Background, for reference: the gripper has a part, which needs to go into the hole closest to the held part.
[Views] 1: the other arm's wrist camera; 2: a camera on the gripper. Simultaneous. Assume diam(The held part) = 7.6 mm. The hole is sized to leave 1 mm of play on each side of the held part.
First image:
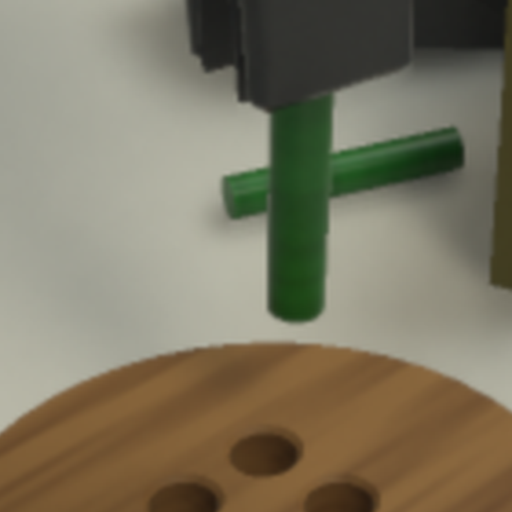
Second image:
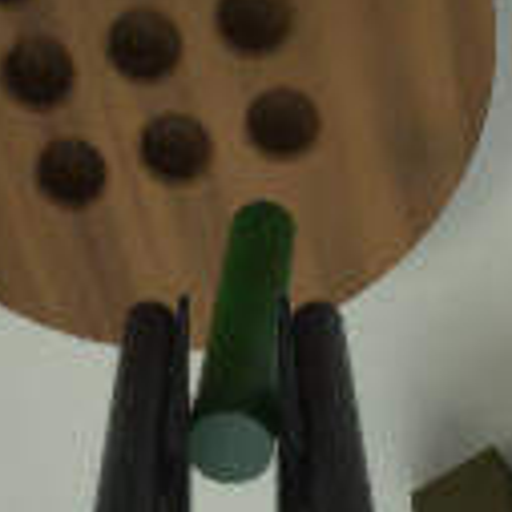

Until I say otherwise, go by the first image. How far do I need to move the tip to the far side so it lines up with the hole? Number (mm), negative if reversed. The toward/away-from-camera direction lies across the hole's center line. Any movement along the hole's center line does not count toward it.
0
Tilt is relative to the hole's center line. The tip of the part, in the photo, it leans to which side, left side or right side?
left
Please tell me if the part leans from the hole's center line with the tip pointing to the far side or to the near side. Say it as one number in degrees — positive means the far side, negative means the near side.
2
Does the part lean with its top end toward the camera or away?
toward
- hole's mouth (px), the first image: x=263, y=450
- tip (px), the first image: x=295, y=305
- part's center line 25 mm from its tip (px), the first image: x=300, y=136
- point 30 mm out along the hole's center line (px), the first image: x=257, y=267
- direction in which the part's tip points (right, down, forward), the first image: [-0.01, 0.69, 0.72]
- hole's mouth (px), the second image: x=283, y=123
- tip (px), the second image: x=262, y=230
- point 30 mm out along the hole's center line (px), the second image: x=281, y=218
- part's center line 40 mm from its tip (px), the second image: x=232, y=431
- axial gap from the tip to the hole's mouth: 24 mm
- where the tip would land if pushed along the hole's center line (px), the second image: x=266, y=153
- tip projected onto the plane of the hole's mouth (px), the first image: x=298, y=449
